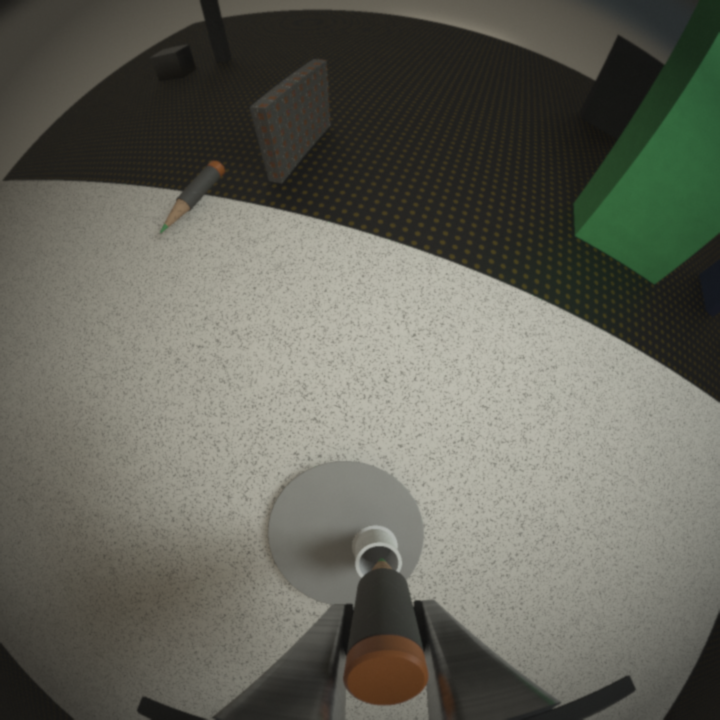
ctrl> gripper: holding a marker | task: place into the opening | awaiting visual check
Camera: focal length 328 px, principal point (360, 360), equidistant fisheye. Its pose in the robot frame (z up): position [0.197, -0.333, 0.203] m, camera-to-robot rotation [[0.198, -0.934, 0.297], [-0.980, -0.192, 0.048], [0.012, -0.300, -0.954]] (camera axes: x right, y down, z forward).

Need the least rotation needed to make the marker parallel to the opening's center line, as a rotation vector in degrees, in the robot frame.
[3, 3, 0]
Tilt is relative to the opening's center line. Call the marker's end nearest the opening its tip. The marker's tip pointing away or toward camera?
toward
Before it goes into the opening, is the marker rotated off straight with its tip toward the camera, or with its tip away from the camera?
It's rotated with its tip toward the camera.
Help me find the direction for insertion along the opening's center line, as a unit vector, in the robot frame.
[0.00, 0.00, -1.00]
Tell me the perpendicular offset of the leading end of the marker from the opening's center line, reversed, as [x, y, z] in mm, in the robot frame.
[-5.1, -0.4, 0.0]
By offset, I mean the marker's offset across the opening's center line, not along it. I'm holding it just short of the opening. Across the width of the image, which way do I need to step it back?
To the left.
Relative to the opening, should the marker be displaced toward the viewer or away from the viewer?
Away from the viewer
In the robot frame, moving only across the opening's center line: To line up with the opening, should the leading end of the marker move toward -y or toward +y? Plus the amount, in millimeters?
0.4 mm -y
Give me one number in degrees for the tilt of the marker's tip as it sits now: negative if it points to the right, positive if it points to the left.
-4°
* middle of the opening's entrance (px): (378, 563)
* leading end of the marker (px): (381, 560)
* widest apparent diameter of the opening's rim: 40 px
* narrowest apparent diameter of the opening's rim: 35 px
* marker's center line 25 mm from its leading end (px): (382, 580)
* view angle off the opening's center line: 19 deg
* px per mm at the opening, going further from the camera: 1.8
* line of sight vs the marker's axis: 20 deg
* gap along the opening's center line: 9.9 mm
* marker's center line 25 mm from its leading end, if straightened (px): (386, 578)
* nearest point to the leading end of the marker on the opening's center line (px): (380, 570)
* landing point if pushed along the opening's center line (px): (380, 554)
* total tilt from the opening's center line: 4 deg
